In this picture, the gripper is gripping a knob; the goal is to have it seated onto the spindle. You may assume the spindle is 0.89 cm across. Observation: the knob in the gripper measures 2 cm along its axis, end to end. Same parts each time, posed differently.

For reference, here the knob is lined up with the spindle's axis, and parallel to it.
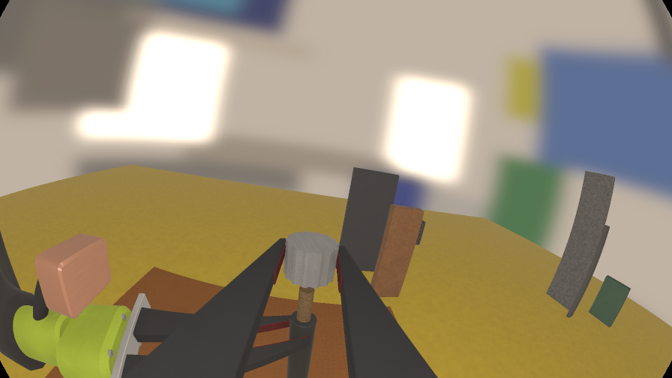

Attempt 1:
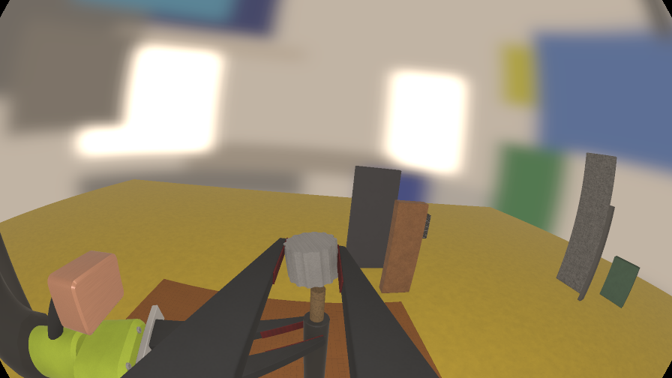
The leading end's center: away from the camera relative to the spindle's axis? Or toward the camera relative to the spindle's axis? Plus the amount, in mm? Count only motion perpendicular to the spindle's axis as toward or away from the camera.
toward, 2.1 mm
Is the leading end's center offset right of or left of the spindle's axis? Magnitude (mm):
left, 2.9 mm
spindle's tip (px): (318, 288)

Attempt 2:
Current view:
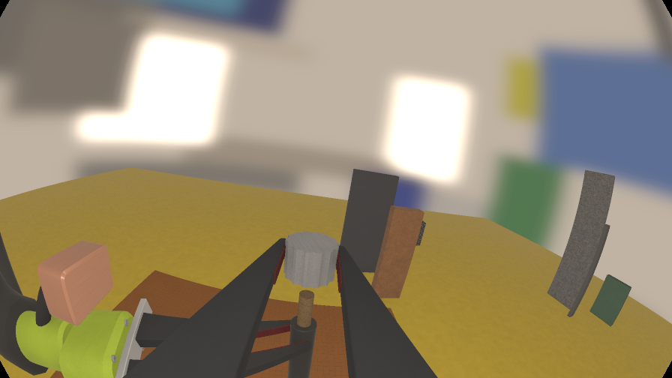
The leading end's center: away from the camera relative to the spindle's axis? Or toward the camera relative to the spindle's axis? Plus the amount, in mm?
toward, 0.1 mm
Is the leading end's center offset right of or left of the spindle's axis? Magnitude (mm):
0.0 mm
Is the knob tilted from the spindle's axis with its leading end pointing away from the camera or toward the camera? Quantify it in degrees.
0°
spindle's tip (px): (306, 294)

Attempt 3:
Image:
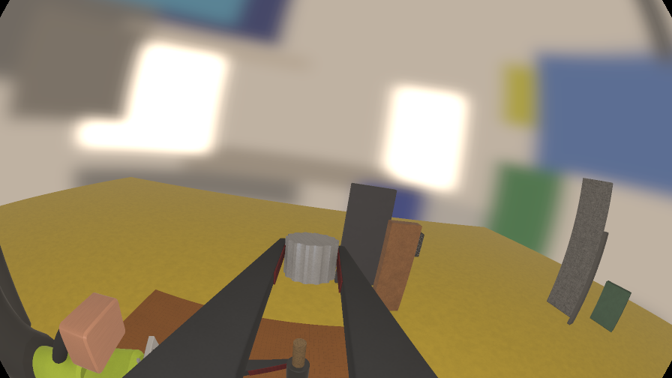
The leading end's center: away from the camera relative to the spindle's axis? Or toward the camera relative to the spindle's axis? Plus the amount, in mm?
toward, 0.9 mm
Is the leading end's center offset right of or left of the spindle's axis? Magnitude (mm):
right, 1.4 mm
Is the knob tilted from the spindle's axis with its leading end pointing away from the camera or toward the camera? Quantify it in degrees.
toward, 7°
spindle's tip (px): (300, 342)

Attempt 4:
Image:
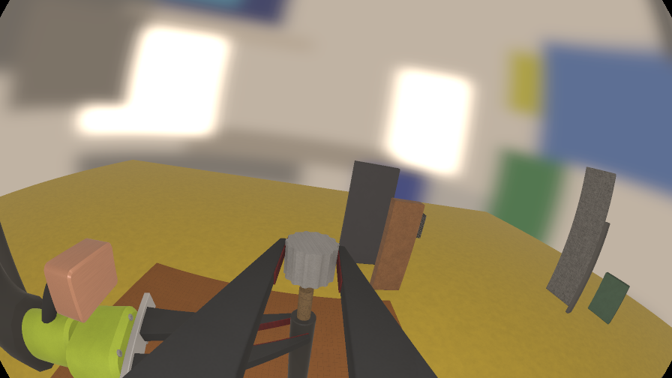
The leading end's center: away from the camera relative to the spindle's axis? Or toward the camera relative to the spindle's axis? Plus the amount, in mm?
toward, 4.0 mm
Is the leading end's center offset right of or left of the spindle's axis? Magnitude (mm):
right, 0.4 mm
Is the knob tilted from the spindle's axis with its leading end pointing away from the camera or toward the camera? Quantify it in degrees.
0°
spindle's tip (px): (306, 288)

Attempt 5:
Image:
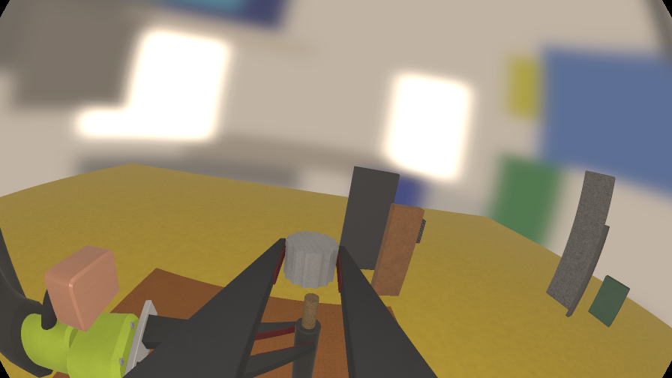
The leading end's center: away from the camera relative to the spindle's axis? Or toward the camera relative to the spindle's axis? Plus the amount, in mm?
toward, 1.6 mm
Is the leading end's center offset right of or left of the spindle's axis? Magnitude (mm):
left, 3.5 mm
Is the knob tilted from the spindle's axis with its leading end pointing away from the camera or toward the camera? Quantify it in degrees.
0°
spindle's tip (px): (311, 297)

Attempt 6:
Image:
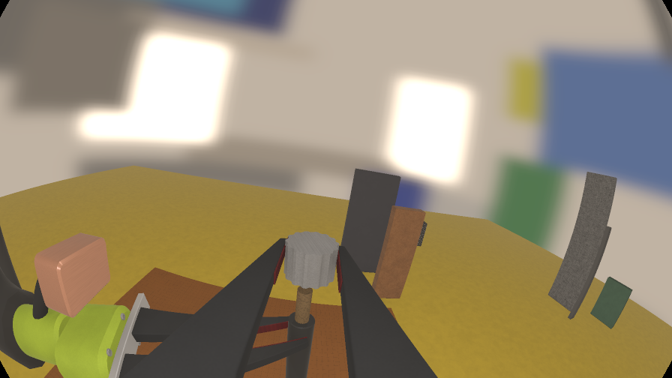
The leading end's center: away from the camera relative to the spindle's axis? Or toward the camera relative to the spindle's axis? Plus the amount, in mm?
away, 1.2 mm
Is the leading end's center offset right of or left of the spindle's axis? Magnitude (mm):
right, 1.3 mm
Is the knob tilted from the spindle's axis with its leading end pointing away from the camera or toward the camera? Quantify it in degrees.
away, 2°
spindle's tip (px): (305, 289)

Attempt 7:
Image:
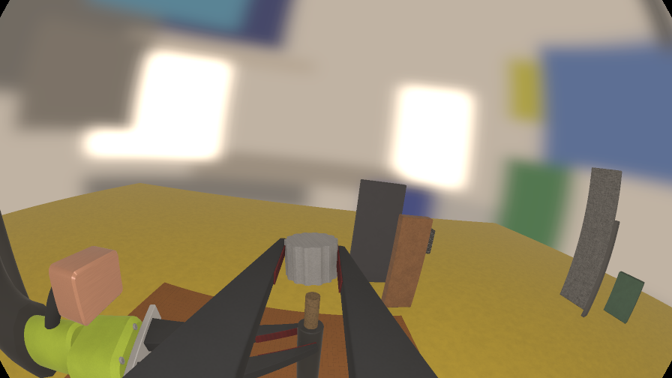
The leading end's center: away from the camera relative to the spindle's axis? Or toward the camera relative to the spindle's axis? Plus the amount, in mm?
toward, 3.6 mm
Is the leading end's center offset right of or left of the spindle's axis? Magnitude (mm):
left, 1.6 mm
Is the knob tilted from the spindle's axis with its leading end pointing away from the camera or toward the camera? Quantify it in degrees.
toward, 3°
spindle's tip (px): (312, 295)
